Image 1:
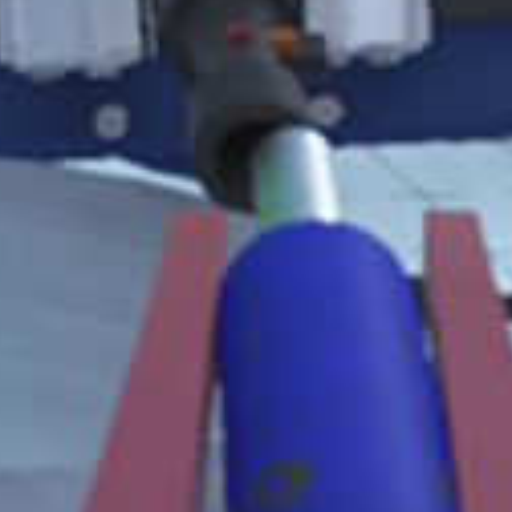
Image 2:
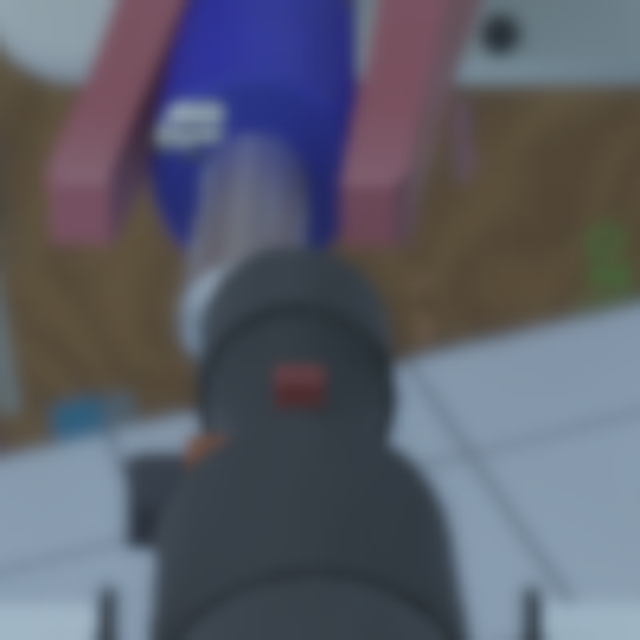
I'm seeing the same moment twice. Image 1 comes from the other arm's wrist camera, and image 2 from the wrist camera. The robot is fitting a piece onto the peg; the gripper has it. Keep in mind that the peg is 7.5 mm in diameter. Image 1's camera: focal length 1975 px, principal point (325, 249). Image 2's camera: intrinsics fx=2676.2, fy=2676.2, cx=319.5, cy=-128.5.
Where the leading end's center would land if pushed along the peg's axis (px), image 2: (294, 330)
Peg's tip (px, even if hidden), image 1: (292, 161)
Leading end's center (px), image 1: (255, 159)
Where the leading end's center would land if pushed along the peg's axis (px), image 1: (256, 163)

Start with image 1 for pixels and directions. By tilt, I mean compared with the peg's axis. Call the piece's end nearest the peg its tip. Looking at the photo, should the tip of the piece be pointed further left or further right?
It should be pointed further left.

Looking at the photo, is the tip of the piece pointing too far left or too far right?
It's pointing too far right.
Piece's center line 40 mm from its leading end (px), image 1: (228, 11)

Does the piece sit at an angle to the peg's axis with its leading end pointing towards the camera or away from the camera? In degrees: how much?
Away, 2 degrees

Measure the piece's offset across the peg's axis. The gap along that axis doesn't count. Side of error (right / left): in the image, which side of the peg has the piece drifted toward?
Left

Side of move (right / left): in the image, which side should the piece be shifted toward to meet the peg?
Right
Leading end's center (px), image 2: (293, 336)
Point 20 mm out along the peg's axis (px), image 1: (280, 86)
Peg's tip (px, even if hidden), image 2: (241, 329)
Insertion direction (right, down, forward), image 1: [0.07, 0.42, -0.90]
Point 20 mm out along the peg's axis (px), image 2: (228, 466)
